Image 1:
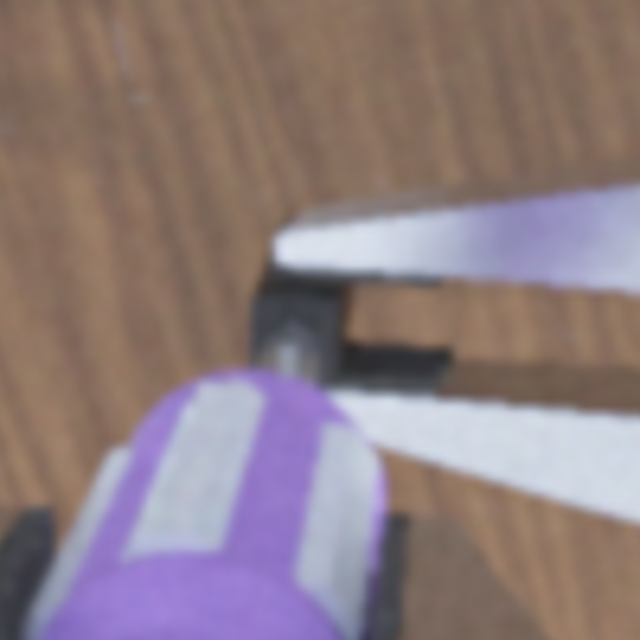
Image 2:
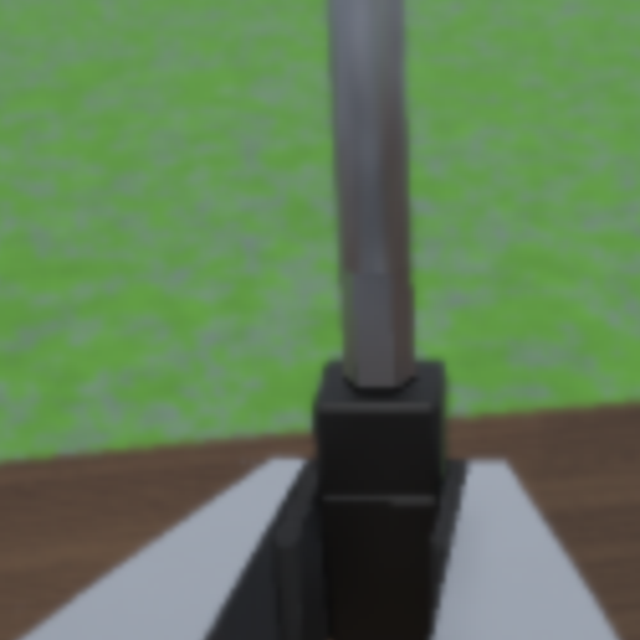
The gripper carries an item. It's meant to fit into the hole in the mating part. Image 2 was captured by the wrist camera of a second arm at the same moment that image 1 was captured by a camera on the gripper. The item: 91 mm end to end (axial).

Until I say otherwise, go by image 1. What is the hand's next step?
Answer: It's lined up and straight, so guide it straight in.
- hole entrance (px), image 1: (294, 347)
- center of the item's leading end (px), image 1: (293, 347)
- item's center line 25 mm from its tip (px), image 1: (274, 419)
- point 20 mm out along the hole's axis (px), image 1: (278, 402)
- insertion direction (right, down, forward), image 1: [0.02, -0.37, 0.93]
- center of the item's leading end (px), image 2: (380, 378)
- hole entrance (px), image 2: (380, 379)
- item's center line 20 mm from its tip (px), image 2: (370, 137)
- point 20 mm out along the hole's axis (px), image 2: (370, 138)
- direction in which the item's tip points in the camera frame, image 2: [0.01, 0.86, 0.50]
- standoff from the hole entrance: 0.02 cm
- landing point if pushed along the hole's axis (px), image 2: (380, 379)
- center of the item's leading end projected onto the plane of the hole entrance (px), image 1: (294, 347)
